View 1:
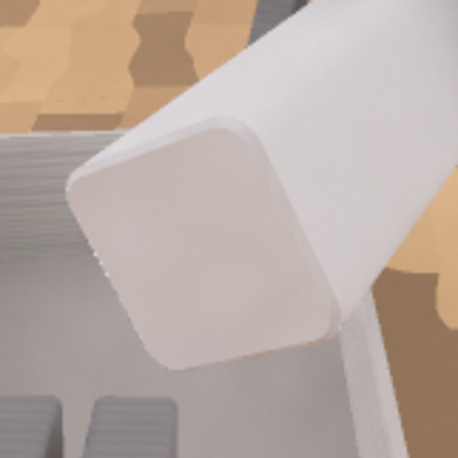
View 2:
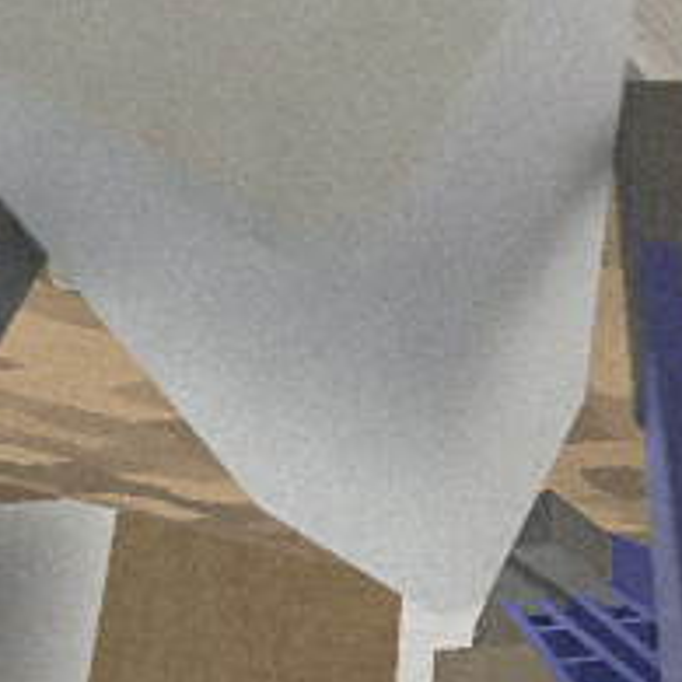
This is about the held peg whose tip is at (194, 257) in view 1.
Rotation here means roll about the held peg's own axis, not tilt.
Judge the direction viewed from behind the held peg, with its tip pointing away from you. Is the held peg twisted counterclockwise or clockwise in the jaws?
clockwise
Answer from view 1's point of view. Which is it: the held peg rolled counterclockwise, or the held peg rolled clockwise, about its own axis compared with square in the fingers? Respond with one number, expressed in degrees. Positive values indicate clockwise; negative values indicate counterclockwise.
-28
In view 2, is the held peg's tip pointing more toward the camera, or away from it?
away
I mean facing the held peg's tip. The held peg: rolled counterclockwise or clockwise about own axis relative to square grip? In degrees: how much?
counterclockwise, 28°
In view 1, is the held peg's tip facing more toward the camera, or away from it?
toward
